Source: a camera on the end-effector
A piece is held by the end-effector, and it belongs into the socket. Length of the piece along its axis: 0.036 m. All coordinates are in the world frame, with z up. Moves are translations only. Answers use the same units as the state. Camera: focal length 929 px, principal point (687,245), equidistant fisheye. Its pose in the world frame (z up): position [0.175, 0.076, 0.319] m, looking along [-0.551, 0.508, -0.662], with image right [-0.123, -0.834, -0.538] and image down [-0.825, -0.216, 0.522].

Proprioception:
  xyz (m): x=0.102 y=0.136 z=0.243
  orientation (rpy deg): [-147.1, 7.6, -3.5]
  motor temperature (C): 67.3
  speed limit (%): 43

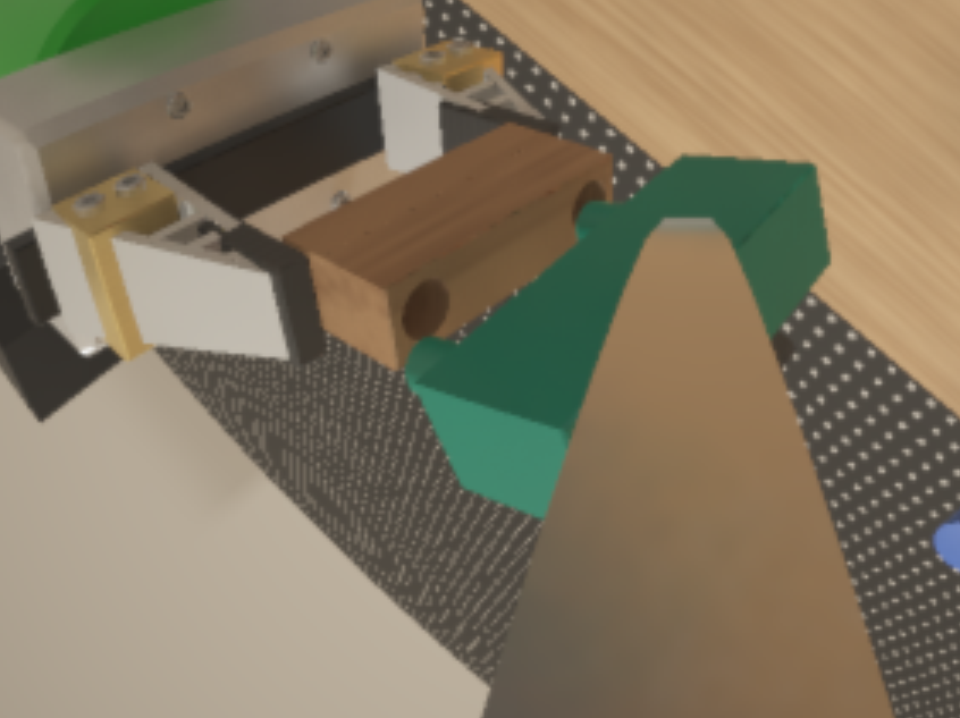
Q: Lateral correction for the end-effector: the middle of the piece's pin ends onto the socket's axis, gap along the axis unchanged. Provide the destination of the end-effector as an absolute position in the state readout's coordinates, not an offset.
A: x=0.102 y=0.136 z=0.236
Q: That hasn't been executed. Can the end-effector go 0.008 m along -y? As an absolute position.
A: x=0.102 y=0.128 z=0.243
